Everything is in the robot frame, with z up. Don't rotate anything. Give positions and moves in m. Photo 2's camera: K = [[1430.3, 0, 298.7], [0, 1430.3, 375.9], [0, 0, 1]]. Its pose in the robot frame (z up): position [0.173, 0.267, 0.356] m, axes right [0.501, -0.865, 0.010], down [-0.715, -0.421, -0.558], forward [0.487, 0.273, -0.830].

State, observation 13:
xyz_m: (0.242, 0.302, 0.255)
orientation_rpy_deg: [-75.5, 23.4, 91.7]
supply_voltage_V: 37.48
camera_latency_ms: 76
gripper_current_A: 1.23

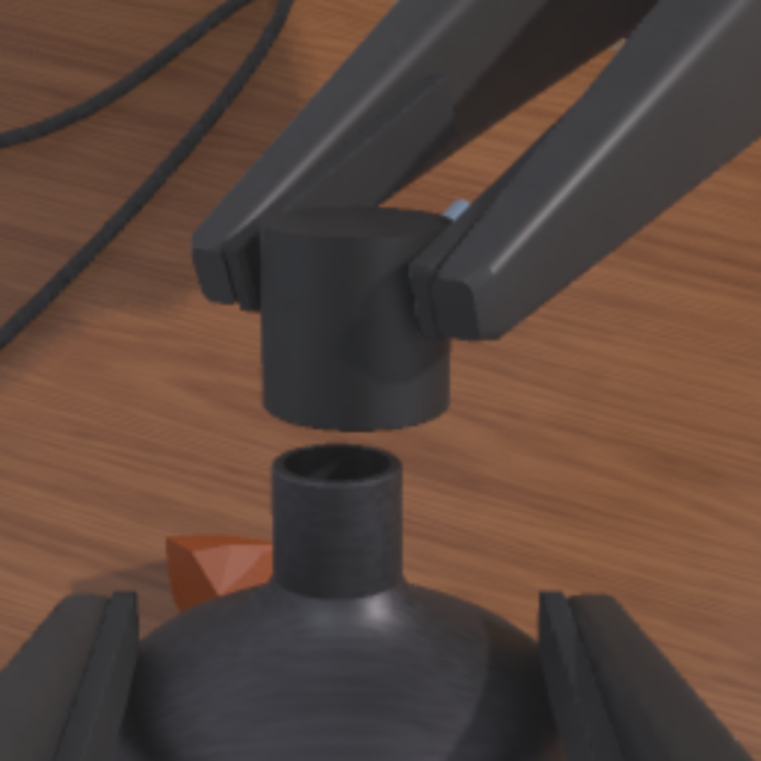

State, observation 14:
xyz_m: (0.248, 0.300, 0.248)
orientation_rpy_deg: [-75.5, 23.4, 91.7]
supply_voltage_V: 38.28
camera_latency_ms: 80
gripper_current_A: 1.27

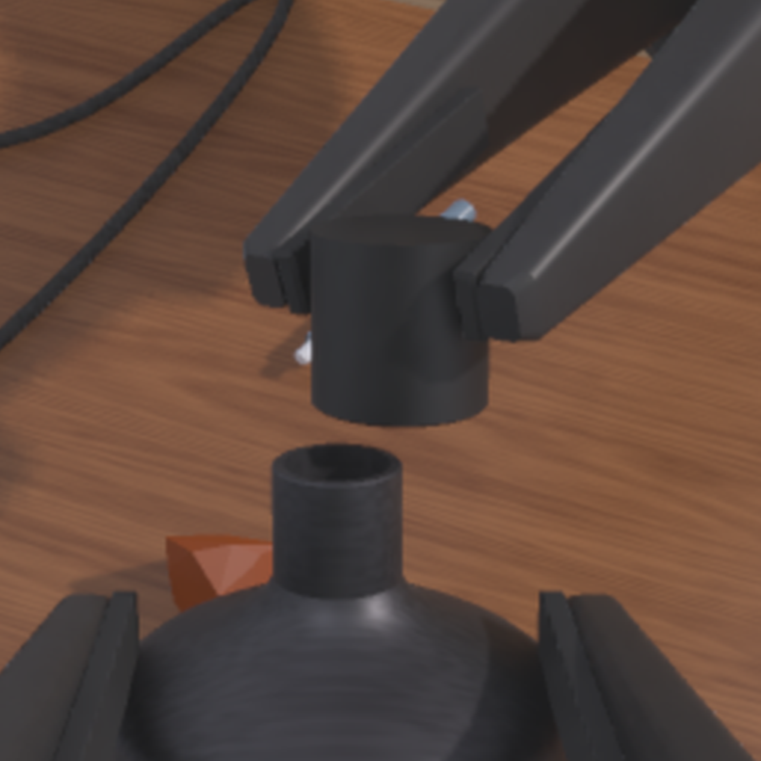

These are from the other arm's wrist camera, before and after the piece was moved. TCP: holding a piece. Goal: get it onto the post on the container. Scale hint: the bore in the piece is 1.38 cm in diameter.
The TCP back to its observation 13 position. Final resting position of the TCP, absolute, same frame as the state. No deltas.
(0.242, 0.302, 0.255)

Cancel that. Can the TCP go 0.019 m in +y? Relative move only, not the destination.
(0.000, 0.019, 0.000)
